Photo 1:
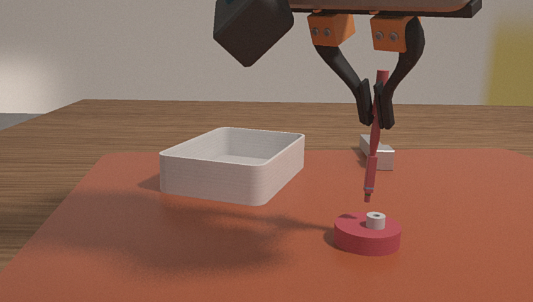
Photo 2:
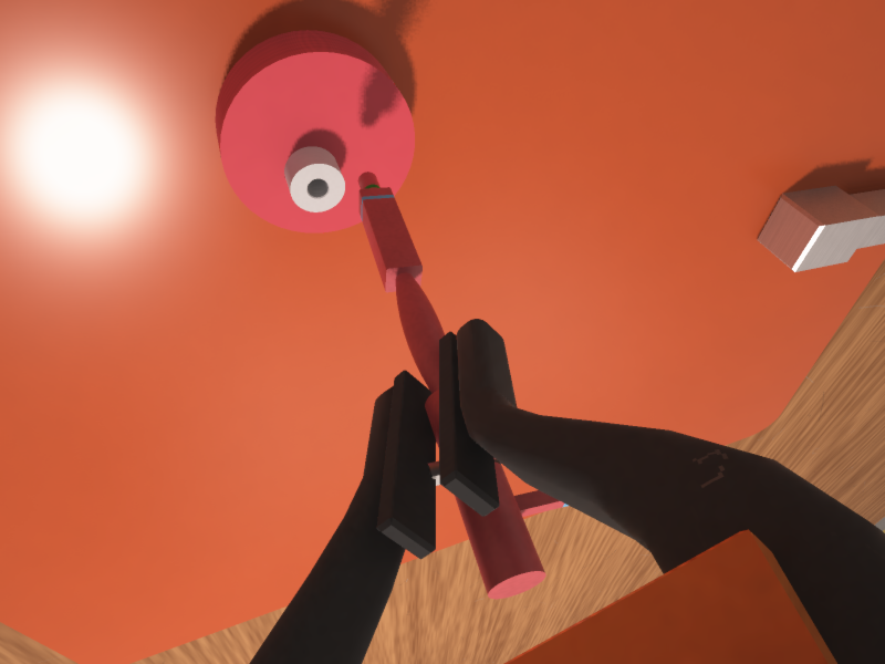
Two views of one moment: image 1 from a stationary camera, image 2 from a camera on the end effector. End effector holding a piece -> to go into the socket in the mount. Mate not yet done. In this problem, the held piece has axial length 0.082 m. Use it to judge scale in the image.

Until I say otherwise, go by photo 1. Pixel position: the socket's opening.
[376, 215]
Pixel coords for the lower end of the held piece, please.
[366, 201]
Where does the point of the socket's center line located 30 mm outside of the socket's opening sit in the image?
[379, 168]
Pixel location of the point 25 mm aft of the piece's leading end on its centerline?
[371, 163]
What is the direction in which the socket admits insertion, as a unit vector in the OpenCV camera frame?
[-0.02, 0.97, 0.24]
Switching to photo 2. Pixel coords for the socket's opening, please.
[318, 188]
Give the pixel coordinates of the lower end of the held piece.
[367, 179]
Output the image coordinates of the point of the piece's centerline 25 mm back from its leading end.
[396, 259]
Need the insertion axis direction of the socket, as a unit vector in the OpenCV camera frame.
[-0.33, -0.68, 0.65]
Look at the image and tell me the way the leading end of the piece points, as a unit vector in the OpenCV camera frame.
[-0.29, -0.72, 0.64]
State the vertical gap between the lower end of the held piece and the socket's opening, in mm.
5.5
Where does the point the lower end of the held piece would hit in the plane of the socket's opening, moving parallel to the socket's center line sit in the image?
[360, 166]
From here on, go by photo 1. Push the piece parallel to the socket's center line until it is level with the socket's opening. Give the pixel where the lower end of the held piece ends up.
[366, 209]
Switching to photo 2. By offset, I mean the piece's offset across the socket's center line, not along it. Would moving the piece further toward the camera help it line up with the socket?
No
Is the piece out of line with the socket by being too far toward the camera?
Yes
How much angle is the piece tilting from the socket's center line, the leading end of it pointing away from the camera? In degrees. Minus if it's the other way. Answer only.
-1
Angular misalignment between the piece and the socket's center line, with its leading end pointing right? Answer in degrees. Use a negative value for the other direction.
3
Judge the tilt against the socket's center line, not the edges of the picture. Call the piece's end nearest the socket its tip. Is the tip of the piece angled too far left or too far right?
Too far right
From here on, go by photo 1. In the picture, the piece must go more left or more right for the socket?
More right
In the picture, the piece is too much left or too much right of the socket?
Too much left
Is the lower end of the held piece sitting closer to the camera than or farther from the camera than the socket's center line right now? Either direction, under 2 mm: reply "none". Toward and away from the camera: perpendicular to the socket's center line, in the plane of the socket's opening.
Farther
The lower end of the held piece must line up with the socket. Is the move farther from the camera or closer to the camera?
Closer
